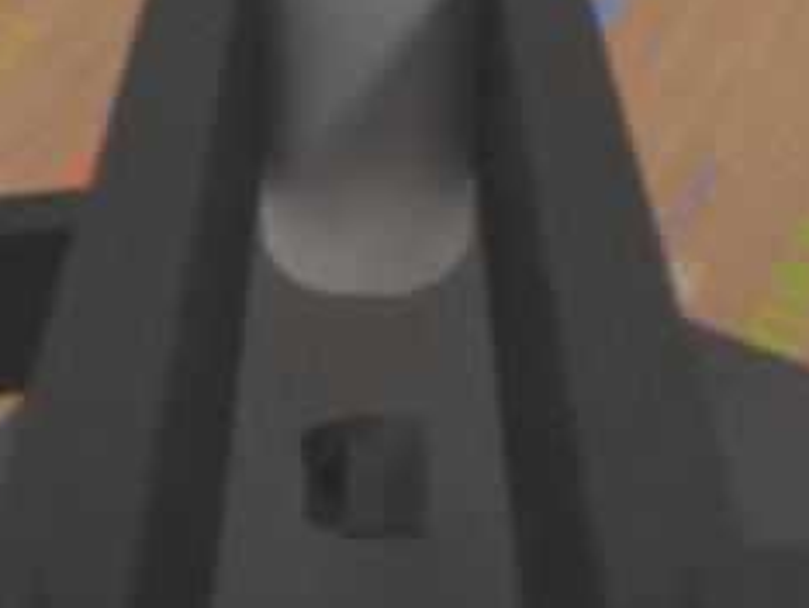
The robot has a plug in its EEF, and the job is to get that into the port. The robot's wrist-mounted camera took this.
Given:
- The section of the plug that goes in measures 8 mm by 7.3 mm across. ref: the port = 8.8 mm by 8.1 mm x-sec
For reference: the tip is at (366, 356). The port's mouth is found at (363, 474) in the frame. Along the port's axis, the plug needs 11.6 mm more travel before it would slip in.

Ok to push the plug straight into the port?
Yes. It's lined up and straight, so guide it straight in.
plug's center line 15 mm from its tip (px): (367, 178)
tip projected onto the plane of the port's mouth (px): (366, 477)
